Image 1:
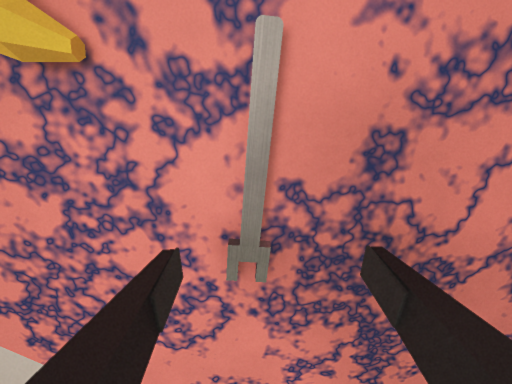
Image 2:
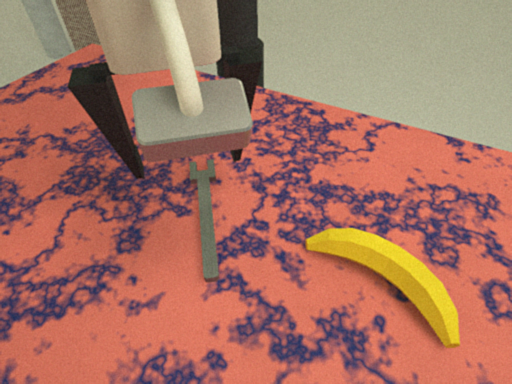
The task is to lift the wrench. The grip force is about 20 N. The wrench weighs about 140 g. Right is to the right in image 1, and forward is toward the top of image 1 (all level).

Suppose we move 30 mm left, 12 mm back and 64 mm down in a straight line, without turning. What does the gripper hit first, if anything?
The table
